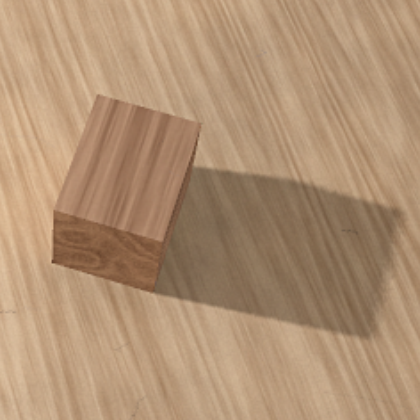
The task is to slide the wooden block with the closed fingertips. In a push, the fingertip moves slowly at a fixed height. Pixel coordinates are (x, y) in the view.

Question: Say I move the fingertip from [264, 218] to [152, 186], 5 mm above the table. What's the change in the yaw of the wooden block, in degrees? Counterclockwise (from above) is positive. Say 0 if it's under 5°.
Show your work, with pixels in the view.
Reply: In the view, it goes mostly left.
The center of mass is at [125, 194]. Projected to the push's height, it's at [122, 215].
The push's line passes above the center of mass.
Pushing left, above the center of mass, turns it counterclockwise.
Answer: 41
